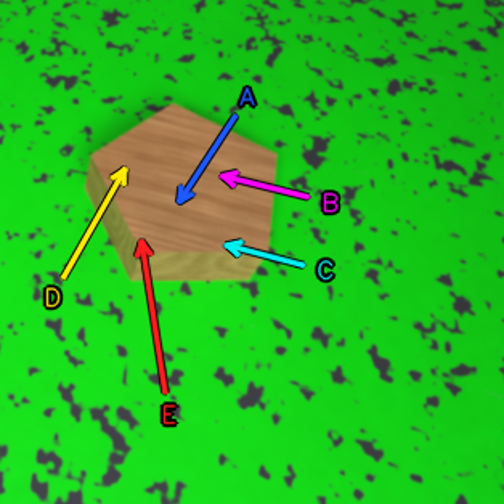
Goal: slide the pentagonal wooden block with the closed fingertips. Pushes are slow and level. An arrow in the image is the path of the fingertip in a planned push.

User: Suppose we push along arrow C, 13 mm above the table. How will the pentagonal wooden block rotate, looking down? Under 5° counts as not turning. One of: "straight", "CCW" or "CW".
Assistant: CW
